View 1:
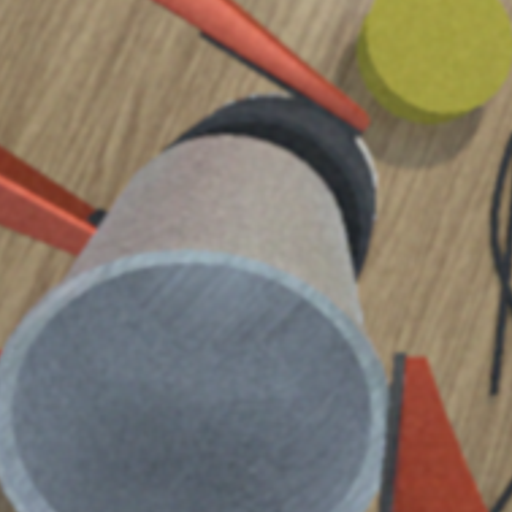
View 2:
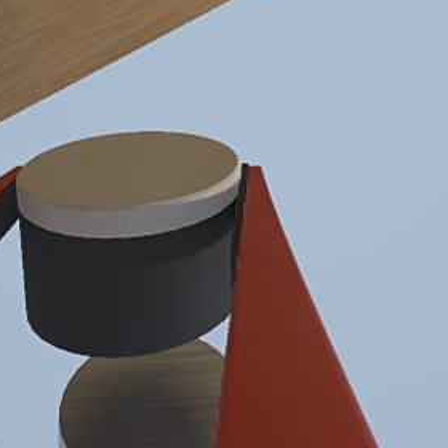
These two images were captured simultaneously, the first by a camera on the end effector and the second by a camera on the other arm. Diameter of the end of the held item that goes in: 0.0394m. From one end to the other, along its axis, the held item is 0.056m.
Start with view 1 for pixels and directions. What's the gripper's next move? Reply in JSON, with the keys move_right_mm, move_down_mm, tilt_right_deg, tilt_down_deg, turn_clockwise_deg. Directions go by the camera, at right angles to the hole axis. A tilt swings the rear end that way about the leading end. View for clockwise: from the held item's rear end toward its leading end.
{"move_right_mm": 0.0, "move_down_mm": 3.3, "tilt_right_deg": -6, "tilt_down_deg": -9, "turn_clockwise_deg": 0}
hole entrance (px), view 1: (253,228)
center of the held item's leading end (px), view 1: (228,245)
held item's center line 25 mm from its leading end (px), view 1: (215,314)
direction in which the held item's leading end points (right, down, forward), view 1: [-0.08, -0.35, 0.93]
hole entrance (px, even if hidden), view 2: (137,292)
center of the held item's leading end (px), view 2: (152,398)
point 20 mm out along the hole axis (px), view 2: (141,374)
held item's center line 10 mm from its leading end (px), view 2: (152,432)
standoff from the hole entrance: 24.5 mm
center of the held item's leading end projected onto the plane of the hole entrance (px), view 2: (148,296)
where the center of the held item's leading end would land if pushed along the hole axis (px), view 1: (252,211)
